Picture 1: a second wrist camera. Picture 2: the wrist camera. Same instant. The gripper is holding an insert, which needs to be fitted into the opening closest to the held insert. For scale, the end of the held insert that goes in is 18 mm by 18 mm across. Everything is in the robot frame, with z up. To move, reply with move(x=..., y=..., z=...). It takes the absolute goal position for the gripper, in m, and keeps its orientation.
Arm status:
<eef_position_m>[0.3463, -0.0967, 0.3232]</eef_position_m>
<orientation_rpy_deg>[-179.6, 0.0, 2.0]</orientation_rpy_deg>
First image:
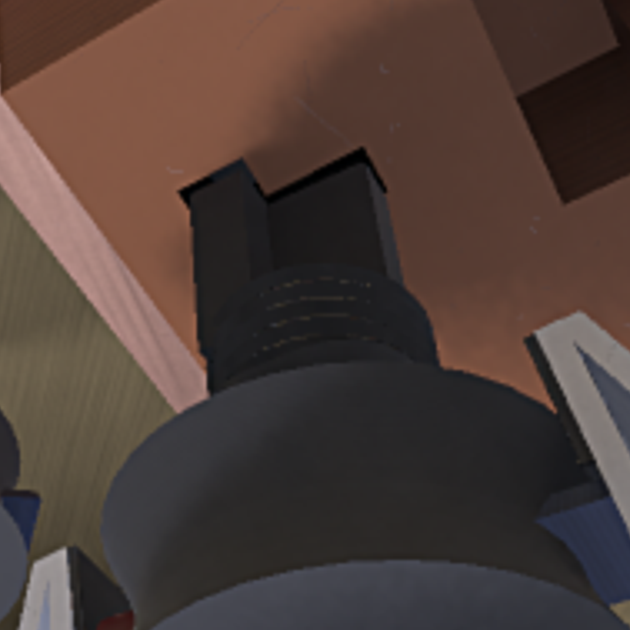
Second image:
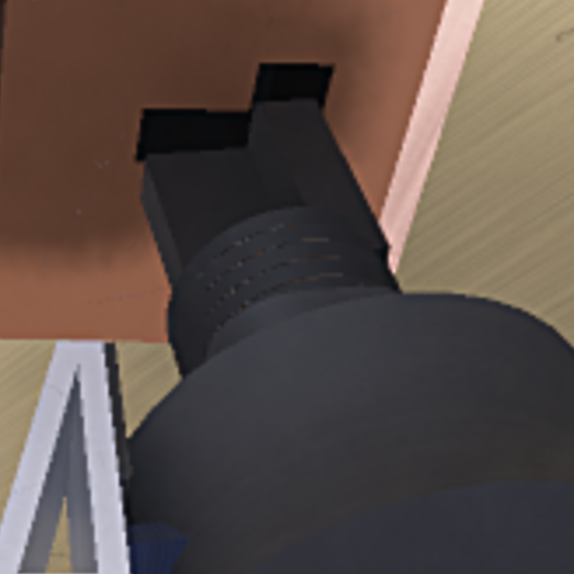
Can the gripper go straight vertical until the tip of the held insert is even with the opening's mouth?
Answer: move(x=0.3463, y=-0.0967, z=0.3200)
